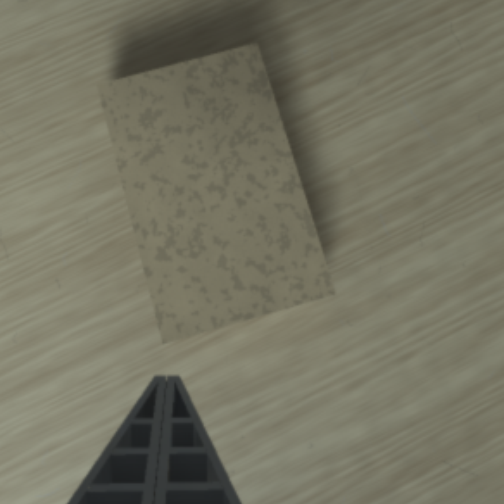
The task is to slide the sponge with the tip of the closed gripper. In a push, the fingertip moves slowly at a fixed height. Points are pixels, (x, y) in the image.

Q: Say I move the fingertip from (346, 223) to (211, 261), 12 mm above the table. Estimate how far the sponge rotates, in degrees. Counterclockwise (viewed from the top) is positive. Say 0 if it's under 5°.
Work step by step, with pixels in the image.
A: In the image, it goes mostly left.
The center of mass is at (211, 190).
The push's line passes below the center of mass.
Pushing left, below the center of mass, turns it clockwise.
Answer: -37
